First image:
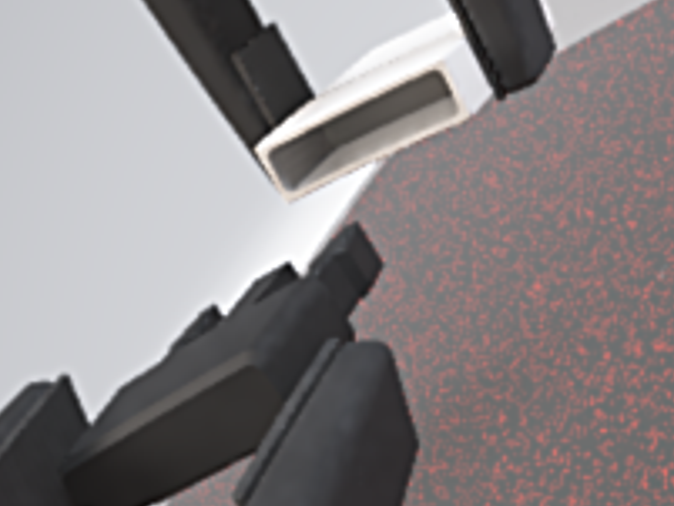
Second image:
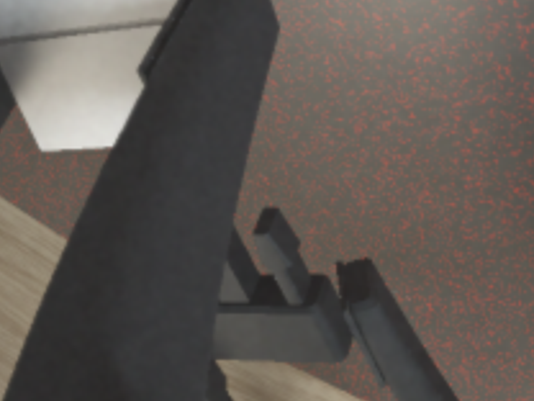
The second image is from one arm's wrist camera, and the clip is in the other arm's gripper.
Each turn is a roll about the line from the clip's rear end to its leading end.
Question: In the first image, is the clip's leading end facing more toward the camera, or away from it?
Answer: Away
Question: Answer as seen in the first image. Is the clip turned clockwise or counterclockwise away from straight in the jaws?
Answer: Counterclockwise
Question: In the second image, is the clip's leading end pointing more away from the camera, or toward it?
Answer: Toward
